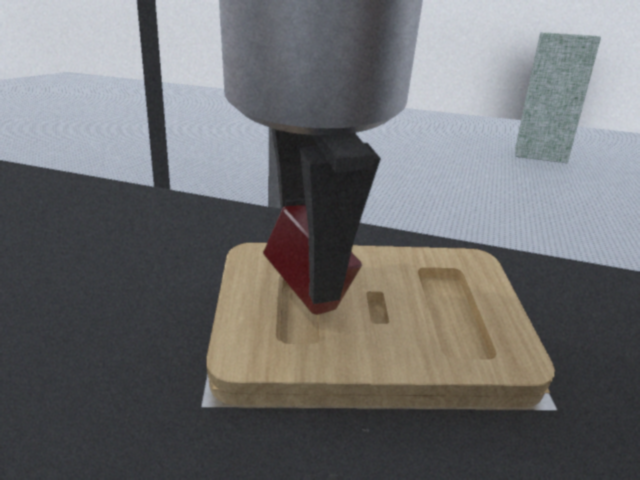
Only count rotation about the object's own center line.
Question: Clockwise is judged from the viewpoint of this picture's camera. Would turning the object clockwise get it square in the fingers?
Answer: Yes
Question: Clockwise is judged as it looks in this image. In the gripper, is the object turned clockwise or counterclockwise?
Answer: Counterclockwise
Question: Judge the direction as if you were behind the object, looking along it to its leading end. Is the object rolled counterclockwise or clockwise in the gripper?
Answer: Counterclockwise
